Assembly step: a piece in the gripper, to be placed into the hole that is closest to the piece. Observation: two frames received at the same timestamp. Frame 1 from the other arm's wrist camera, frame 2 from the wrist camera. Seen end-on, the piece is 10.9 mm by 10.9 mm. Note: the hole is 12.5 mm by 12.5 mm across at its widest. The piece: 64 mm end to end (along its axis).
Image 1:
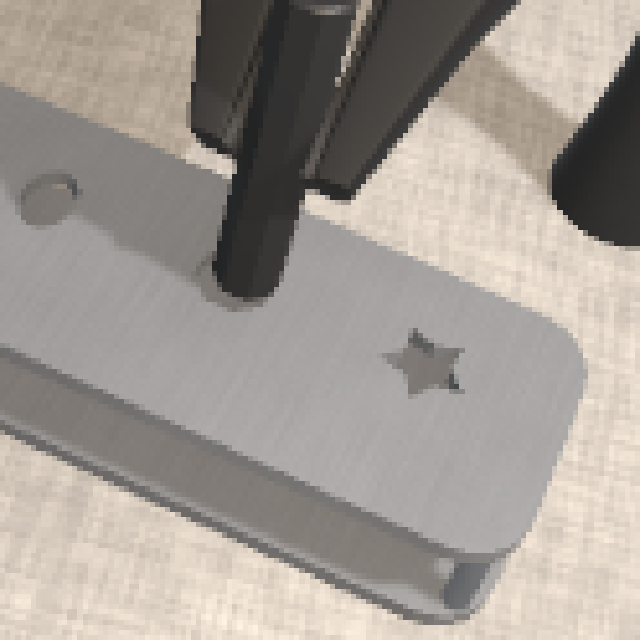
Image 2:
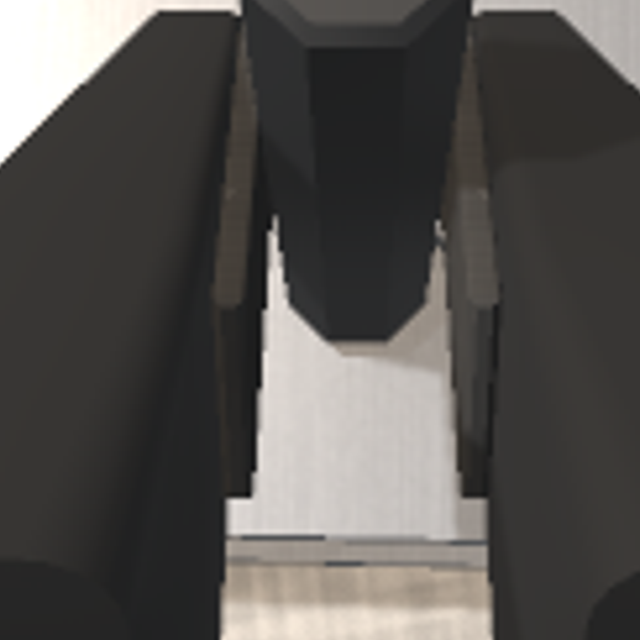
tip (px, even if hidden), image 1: (245, 276)
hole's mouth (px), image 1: (234, 280)
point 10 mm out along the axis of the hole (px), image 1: (244, 241)
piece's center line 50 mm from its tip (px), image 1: (302, 58)
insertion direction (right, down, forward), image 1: [-0.09, 0.58, 0.81]
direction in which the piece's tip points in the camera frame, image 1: [-0.09, 0.58, 0.81]
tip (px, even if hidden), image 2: (357, 279)
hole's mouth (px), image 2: (376, 280)
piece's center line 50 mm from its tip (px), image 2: (356, 46)
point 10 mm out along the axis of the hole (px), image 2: (377, 247)
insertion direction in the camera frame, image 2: [0.00, 0.31, 0.95]
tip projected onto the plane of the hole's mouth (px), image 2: (357, 284)
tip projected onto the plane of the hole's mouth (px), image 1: (244, 282)

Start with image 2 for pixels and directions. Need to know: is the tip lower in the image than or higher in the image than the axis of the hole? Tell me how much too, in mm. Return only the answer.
lower, 0.3 mm

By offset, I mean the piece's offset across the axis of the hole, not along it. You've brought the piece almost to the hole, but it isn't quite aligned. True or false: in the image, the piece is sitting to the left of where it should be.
True
